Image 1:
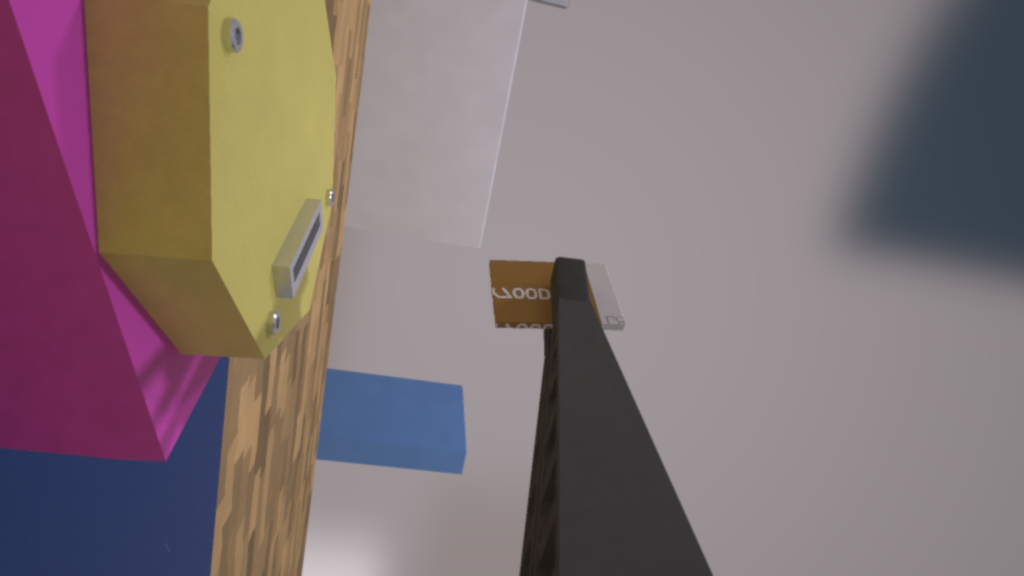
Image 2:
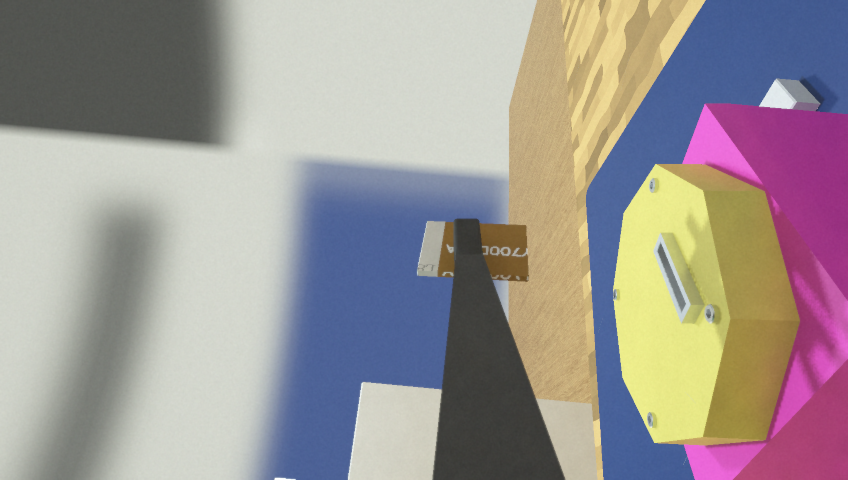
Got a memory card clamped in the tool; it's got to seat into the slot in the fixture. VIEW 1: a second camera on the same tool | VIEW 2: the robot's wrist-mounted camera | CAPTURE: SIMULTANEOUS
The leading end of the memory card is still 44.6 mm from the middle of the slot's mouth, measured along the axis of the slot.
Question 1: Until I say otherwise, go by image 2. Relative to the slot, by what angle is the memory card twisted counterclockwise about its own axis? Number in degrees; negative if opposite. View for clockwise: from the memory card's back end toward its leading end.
4

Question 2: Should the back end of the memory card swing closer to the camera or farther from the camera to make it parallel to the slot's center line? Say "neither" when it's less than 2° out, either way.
Closer

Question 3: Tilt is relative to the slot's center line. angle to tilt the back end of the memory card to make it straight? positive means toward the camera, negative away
+3°

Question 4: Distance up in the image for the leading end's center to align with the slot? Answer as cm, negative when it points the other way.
-0.6

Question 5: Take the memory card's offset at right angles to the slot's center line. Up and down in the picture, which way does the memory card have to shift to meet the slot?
Down

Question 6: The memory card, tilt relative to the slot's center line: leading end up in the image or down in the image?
Down

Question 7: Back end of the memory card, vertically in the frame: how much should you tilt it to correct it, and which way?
2°, down

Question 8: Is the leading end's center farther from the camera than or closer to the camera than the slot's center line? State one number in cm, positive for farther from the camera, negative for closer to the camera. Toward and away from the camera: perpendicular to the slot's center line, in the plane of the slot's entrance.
-0.7

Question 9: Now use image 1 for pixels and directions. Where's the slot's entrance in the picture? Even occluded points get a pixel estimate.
x=308, y=245

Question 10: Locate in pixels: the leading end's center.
x=492, y=291

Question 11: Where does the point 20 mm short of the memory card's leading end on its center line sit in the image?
x=569, y=294

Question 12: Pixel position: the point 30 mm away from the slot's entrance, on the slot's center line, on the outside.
x=435, y=255

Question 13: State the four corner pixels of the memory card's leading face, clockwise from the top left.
x=489, y=259, x=495, y=321, x=494, y=327, x=488, y=265

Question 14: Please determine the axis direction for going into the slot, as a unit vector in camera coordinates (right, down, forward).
[-0.99, -0.07, -0.11]

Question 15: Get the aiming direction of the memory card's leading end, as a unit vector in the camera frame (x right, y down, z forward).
[-0.99, -0.03, -0.14]

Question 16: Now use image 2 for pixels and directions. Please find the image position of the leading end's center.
x=527, y=251

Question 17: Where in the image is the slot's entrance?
x=670, y=275

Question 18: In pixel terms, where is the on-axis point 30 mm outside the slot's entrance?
x=571, y=273

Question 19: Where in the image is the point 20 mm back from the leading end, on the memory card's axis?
x=461, y=248

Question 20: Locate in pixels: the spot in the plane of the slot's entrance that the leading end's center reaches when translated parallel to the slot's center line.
x=680, y=255

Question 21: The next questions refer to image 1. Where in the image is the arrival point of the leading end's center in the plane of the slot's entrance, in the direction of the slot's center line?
x=310, y=278
